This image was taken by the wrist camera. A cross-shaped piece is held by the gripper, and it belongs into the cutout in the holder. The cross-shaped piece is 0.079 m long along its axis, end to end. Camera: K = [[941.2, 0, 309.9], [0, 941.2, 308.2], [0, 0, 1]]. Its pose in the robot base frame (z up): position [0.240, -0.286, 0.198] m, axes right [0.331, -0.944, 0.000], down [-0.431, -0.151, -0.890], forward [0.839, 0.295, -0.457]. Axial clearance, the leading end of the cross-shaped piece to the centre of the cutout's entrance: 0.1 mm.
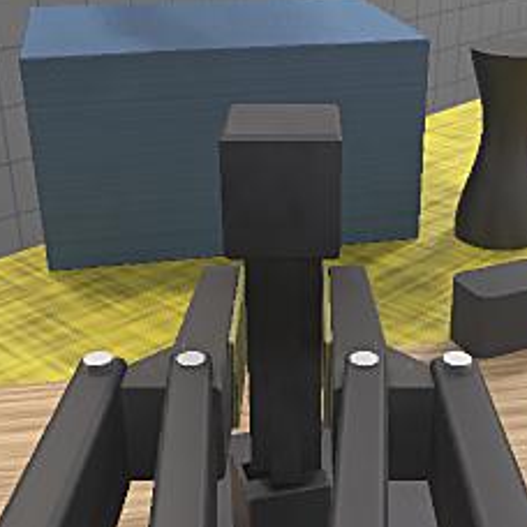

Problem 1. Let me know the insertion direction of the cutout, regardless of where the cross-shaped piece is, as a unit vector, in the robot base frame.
[0.00, 0.00, -1.00]
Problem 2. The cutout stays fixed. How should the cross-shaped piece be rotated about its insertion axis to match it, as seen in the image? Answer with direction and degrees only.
counterclockwise 17 degrees
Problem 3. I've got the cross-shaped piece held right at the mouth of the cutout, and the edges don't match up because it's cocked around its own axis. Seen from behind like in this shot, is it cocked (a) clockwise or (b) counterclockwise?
a
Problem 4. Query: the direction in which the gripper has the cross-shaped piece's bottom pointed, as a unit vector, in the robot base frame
[0.00, 0.00, -1.00]
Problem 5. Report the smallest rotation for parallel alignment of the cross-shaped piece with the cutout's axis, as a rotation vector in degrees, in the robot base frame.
[0, 0, 0]
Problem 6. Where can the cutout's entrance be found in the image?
(279, 466)
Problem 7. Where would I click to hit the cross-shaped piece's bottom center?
(286, 464)
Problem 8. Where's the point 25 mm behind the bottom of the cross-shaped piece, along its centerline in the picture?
(285, 367)
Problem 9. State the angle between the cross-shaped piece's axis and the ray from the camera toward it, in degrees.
53
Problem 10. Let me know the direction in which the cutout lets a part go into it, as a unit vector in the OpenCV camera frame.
[0.00, 0.89, 0.46]
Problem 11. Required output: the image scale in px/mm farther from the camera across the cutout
2.7
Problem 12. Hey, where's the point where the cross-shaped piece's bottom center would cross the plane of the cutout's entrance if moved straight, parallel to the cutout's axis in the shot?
(286, 464)
